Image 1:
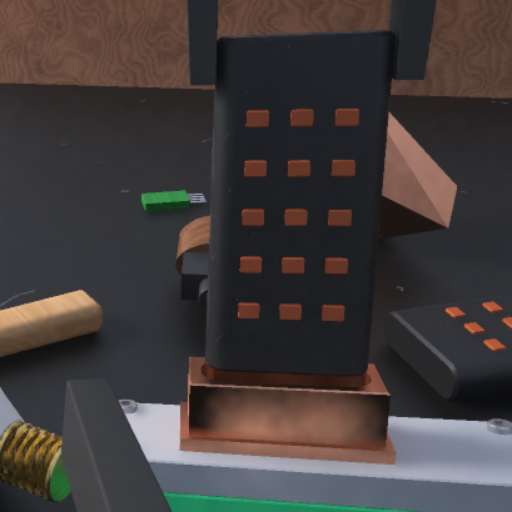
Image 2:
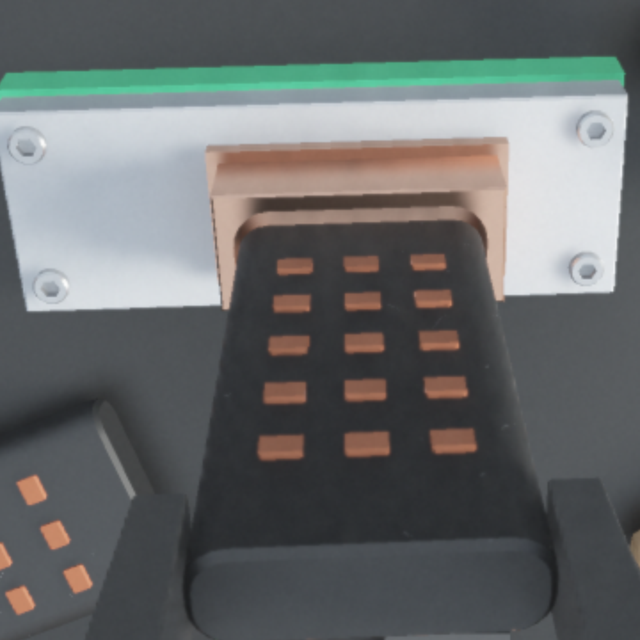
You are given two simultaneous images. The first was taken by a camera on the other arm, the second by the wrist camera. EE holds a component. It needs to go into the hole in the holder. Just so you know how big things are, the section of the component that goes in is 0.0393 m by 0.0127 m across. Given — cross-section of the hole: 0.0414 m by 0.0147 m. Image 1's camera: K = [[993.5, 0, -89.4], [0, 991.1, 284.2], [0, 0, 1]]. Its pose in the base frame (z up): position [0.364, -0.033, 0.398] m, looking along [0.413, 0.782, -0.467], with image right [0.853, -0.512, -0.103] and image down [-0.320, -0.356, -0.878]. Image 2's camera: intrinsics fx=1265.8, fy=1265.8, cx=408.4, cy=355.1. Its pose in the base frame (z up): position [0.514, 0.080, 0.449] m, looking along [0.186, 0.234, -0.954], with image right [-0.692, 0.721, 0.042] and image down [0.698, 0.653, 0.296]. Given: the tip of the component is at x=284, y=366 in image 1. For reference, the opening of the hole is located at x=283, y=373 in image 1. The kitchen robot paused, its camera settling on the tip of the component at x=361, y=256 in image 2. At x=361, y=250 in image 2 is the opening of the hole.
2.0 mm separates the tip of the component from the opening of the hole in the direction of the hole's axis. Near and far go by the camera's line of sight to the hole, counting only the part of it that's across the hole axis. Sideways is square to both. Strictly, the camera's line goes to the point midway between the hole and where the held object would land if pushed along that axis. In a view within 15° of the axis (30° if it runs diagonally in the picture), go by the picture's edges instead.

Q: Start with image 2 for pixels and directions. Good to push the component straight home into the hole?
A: Yes. It's lined up and straight, so slide it straight in.
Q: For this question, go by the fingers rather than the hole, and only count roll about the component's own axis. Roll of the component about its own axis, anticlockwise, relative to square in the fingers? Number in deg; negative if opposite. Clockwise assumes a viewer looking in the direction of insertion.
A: 0.0
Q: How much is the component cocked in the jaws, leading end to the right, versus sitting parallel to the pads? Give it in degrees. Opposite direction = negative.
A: 0.0
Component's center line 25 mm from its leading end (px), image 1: x=289, y=273
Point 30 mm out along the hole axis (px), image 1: x=290, y=262
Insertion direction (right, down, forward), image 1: [0.05, 0.96, 0.28]
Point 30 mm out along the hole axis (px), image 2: x=363, y=339
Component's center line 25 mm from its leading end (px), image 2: x=363, y=329
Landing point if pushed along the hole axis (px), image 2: x=361, y=250
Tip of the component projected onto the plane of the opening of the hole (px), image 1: x=283, y=373
